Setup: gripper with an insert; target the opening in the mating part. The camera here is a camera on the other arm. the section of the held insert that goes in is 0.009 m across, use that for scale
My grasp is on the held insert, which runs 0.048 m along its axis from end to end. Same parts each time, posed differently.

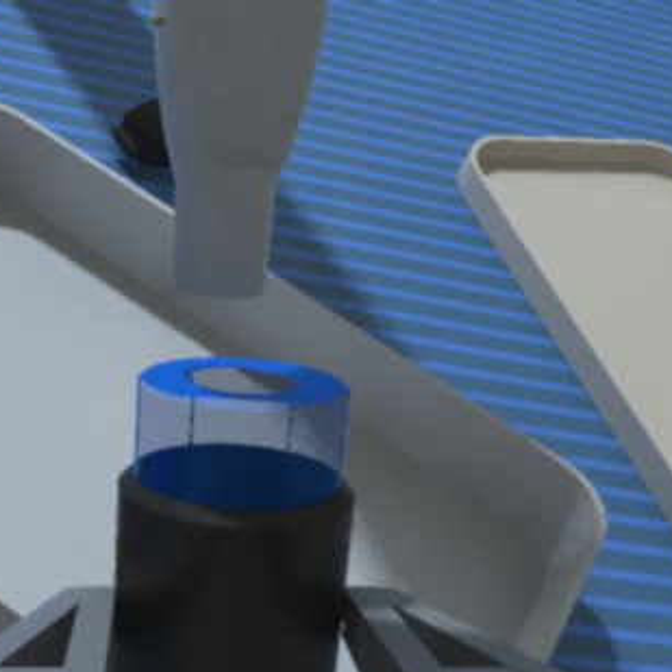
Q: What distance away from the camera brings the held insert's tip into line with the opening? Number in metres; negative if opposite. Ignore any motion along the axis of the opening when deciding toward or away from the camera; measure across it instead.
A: -0.0023
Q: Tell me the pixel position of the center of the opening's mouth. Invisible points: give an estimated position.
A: (243, 380)
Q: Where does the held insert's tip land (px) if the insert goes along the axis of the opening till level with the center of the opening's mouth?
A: (211, 372)
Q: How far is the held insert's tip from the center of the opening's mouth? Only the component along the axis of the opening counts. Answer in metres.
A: 0.0079 m

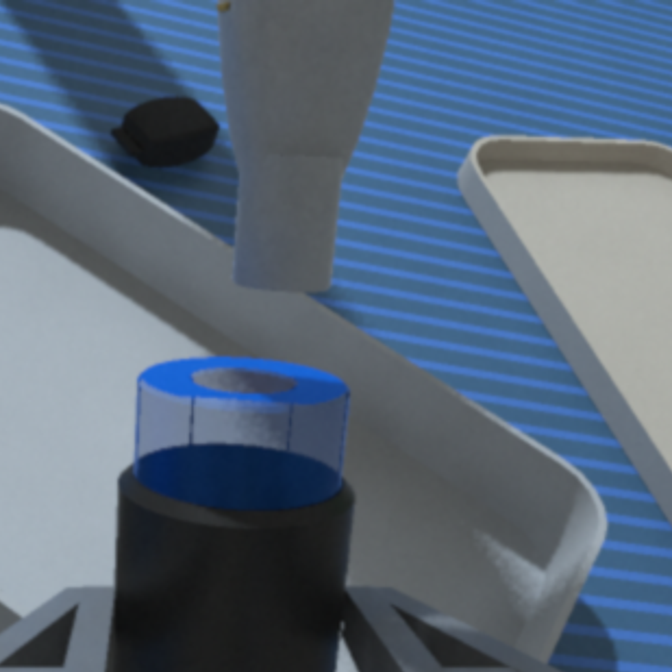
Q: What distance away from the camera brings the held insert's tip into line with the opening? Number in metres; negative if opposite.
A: 0.0005
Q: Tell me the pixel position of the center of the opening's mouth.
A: (243, 380)
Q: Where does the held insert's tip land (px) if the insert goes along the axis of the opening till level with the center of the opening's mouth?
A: (273, 383)
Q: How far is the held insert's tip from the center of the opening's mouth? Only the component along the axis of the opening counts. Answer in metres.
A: 0.0091 m

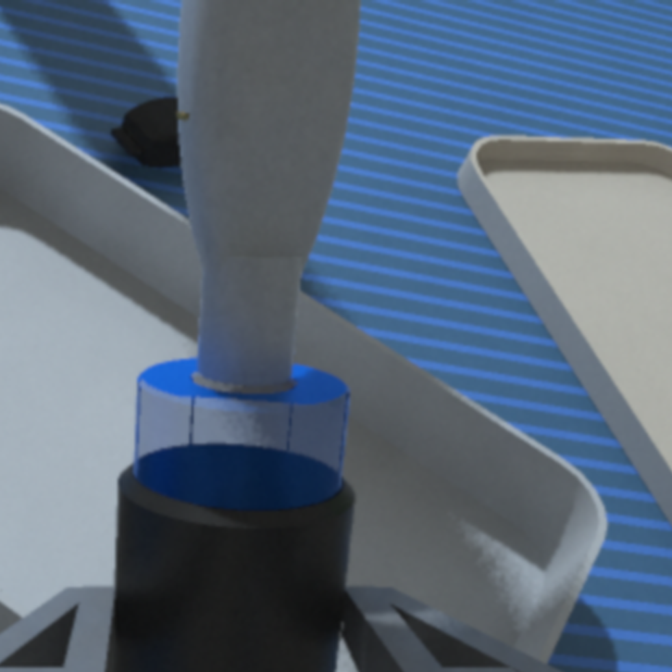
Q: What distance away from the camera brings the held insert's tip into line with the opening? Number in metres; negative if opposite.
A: 0.0000
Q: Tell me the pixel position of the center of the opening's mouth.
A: (243, 380)
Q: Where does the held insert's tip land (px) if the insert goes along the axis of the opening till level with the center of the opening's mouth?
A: (243, 380)
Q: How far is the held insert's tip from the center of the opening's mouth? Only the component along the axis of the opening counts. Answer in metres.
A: 0.0005 m
